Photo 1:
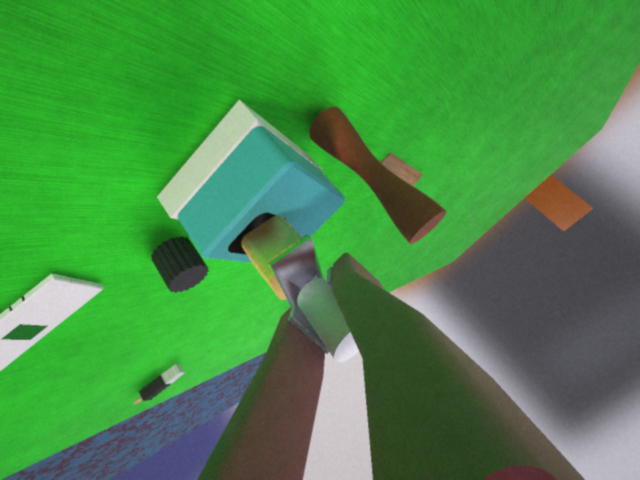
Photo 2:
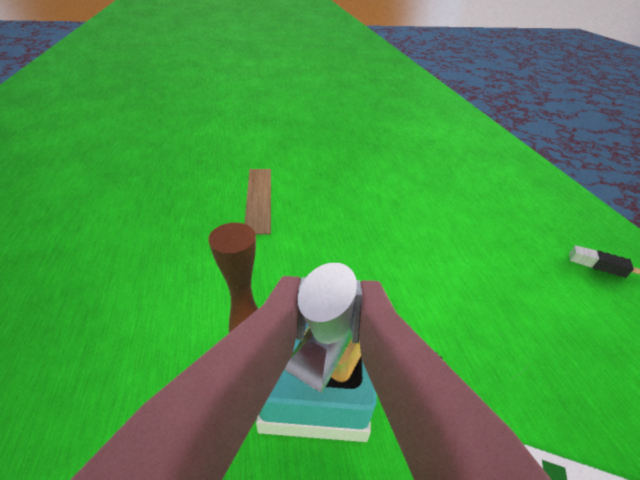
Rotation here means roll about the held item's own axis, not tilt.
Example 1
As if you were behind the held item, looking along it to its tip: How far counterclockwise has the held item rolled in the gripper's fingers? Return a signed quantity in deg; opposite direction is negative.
-27.6

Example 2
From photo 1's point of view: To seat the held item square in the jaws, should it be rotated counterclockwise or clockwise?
counterclockwise

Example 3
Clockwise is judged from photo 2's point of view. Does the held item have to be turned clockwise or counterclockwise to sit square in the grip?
counterclockwise

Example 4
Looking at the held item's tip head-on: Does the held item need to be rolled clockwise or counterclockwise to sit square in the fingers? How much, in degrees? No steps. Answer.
clockwise, 27.6°
